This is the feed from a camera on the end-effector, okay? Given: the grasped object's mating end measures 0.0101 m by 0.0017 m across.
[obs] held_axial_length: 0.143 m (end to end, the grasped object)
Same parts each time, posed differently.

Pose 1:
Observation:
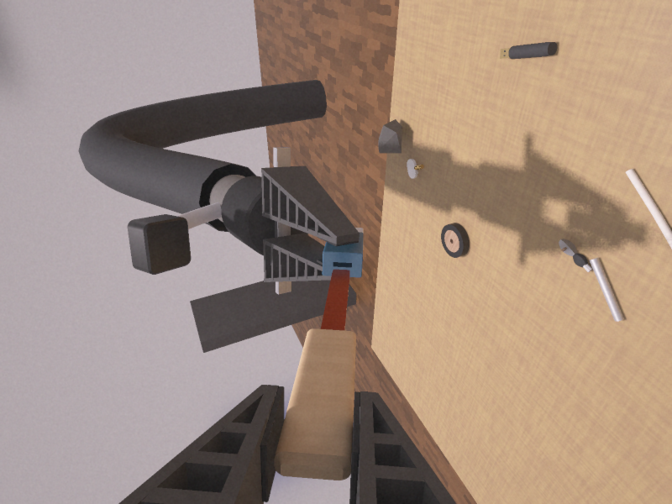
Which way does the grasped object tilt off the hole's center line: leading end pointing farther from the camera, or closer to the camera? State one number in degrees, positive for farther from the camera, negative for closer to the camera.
0
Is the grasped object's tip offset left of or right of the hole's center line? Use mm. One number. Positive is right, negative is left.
0.0

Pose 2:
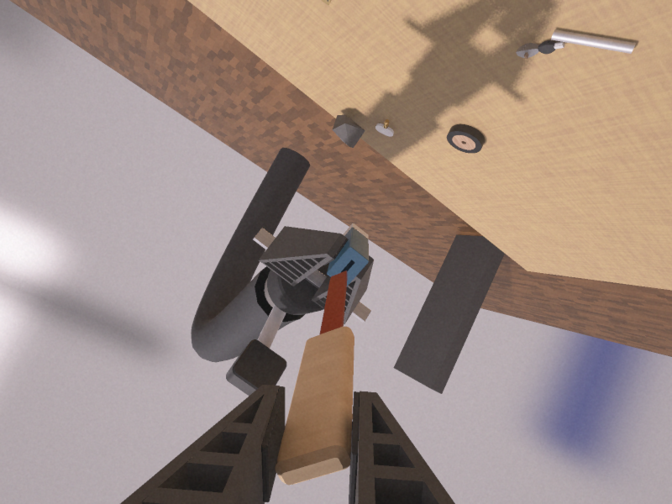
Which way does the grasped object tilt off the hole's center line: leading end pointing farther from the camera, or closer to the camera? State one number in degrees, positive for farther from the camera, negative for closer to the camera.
1
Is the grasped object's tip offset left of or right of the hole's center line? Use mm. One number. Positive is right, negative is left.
-4.5
